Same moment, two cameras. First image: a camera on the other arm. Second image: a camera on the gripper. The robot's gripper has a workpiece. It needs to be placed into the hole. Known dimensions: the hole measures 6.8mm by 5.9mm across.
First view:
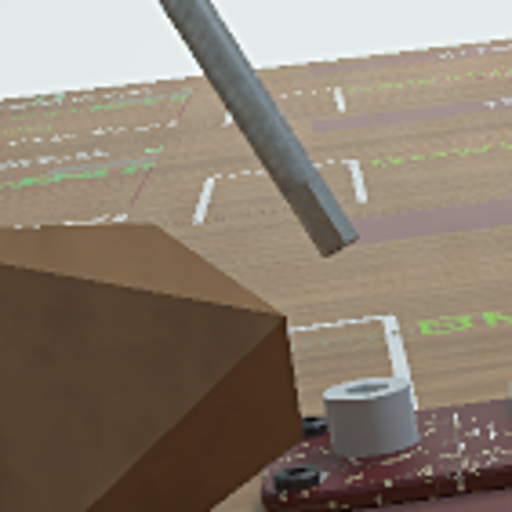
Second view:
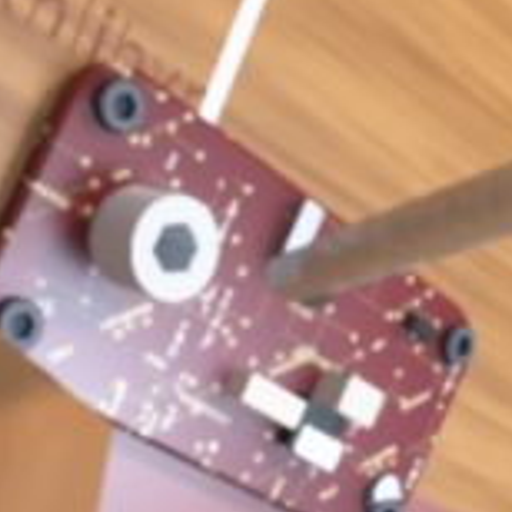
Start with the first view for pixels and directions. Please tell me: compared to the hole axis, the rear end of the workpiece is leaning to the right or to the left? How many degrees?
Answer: left, 23°
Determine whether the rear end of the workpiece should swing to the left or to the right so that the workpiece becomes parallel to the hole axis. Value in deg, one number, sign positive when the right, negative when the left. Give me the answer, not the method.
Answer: +23
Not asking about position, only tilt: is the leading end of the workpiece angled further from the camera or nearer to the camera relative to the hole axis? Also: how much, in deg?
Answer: nearer, 10°
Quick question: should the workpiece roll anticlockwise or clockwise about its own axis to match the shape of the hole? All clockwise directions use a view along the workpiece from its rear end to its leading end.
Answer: clockwise
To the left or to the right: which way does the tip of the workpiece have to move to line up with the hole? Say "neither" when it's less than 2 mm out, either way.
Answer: neither
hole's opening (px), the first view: [365, 388]
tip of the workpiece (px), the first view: [342, 248]
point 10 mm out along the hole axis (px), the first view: [353, 319]
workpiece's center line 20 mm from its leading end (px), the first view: [260, 120]
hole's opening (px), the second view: [176, 248]
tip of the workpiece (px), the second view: [288, 277]
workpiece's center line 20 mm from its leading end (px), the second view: [367, 250]
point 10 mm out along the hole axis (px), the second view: [230, 262]
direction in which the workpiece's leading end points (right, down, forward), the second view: [-0.53, 0.00, 0.85]
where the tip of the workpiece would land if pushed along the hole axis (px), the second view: [177, 249]
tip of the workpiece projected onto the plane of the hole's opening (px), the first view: [367, 388]
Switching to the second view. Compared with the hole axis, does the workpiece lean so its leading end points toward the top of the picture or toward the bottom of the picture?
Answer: down
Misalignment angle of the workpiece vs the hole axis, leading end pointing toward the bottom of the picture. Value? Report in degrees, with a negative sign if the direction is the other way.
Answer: +13
